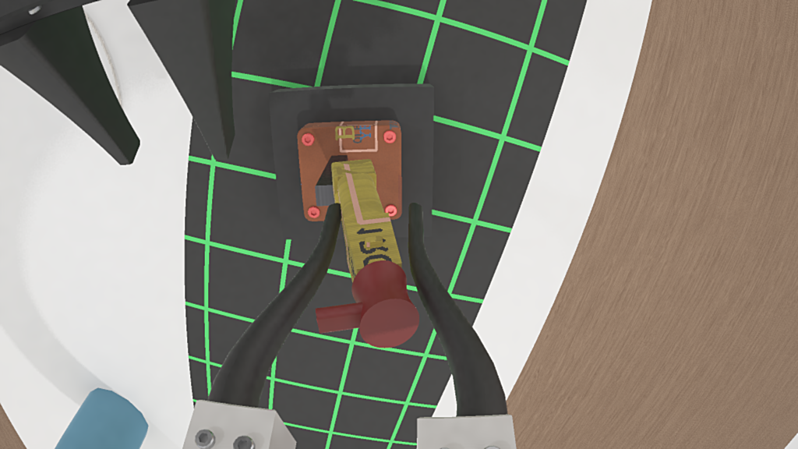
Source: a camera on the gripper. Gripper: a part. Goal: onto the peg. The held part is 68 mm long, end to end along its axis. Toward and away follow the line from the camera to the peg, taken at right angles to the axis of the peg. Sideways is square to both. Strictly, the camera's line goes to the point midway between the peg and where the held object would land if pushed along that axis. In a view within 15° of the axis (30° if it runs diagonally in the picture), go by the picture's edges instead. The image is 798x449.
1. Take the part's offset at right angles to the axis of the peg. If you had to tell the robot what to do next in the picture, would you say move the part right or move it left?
I'd say move it left.

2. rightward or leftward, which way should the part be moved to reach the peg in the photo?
leftward

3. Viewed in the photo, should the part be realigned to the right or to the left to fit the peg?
Left

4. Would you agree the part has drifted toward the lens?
Yes

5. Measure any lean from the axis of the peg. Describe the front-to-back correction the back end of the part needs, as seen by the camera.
Leaning toward the camera

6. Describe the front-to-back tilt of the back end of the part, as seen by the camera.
Leaning away from the camera

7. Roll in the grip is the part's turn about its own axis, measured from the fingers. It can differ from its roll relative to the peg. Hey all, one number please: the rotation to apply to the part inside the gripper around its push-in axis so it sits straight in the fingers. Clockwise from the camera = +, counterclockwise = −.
-3°

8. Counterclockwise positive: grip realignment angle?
+3°

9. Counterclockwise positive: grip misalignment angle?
-3°

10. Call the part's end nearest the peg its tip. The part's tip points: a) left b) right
a
